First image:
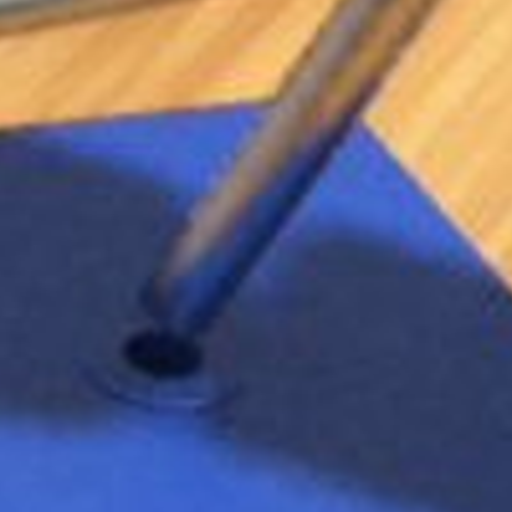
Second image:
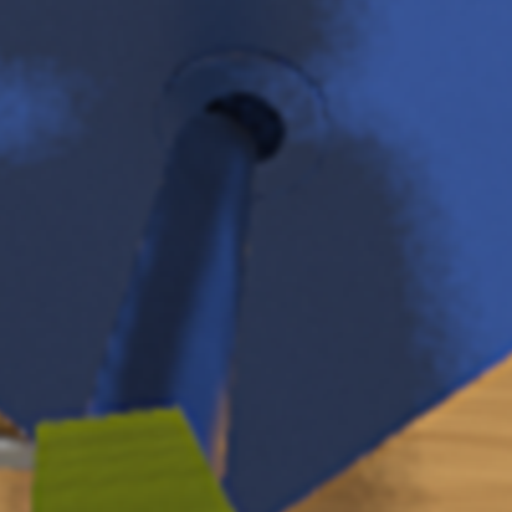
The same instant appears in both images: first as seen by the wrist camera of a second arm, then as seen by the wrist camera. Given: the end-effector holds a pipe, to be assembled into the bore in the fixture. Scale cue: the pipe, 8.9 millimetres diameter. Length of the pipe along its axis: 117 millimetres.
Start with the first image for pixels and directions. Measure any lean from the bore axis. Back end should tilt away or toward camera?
away
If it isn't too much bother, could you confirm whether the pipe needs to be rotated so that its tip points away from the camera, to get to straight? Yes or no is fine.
No
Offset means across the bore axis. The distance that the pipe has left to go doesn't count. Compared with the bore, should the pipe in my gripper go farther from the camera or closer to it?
It should go closer to the camera.
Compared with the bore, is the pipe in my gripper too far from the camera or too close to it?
It's too far from the camera.
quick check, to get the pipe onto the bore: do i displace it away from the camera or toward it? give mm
toward the camera, 3 mm
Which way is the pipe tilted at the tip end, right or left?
Left
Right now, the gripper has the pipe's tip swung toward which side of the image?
Left
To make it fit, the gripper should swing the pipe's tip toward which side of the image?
Right
